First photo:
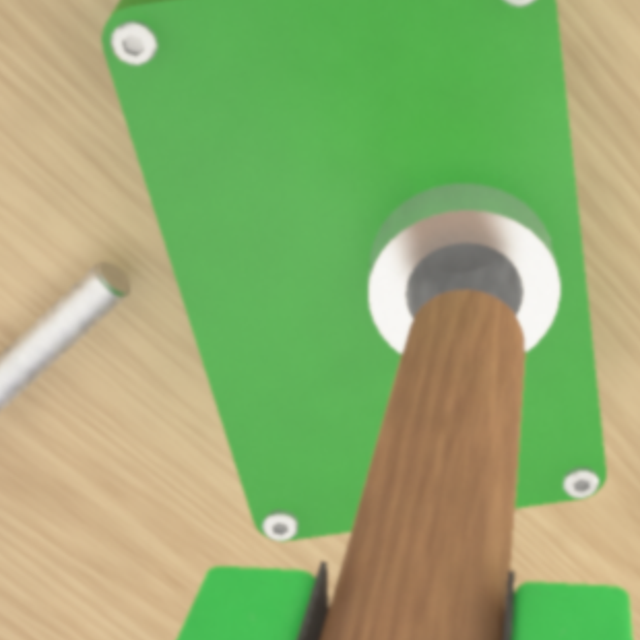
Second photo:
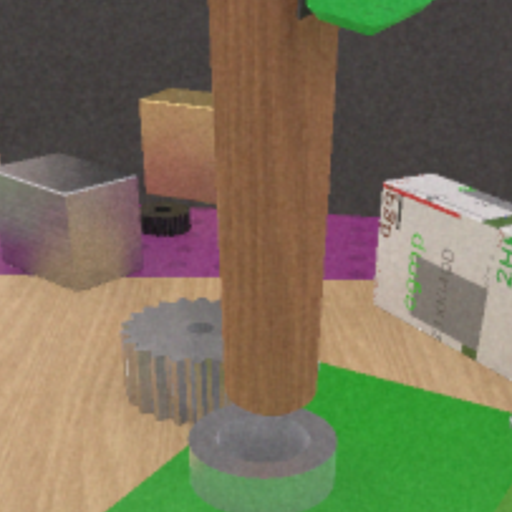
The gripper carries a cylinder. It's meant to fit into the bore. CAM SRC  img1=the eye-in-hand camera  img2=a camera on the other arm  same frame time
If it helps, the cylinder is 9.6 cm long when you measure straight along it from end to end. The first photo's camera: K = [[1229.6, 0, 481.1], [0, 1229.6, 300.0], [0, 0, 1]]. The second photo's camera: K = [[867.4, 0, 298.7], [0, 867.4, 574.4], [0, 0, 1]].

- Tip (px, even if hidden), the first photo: x=467, y=339
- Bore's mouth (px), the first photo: x=464, y=294
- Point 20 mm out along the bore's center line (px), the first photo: x=470, y=361
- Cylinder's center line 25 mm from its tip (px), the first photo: x=454, y=410
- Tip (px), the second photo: x=270, y=392
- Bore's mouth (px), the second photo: x=263, y=437
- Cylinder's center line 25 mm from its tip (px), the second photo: x=271, y=288
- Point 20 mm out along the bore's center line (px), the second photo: x=263, y=352
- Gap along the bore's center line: 10.0 mm
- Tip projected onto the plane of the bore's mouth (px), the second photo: x=270, y=433
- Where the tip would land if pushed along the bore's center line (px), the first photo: x=464, y=307

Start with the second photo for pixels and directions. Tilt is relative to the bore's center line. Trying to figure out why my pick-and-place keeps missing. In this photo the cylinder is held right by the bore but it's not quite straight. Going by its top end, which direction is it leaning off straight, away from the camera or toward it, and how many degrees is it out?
Toward the camera, 12°

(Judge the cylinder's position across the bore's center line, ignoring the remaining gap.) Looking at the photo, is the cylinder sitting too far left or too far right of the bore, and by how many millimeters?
Too far right, 1.5 mm

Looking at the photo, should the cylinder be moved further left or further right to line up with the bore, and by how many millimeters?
Further left, 1.5 mm

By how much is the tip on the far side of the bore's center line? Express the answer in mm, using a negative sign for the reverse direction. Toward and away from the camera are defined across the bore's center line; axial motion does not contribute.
1.9

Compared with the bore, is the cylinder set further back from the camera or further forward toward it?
Further back

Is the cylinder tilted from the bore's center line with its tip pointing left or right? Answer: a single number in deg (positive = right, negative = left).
0

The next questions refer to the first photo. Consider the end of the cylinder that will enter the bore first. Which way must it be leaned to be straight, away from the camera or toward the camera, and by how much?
Toward the camera, 10°

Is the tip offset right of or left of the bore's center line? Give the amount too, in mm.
0.2 mm left
